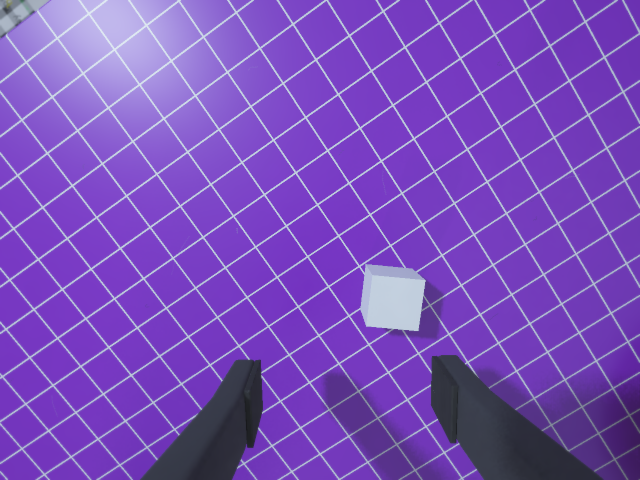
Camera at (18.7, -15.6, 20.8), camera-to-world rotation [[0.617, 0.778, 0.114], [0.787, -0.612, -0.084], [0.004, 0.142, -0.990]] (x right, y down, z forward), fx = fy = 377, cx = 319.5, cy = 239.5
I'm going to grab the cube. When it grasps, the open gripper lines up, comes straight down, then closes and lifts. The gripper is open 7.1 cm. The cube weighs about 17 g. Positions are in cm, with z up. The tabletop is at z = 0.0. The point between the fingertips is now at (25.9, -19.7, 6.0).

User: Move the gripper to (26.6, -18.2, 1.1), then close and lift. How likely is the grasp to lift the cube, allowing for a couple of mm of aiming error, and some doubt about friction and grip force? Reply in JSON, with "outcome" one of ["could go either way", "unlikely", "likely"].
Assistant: {"outcome": "could go either way"}

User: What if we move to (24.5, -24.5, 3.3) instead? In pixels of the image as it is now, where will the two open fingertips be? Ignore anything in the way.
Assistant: (176, 392) and (319, 388)
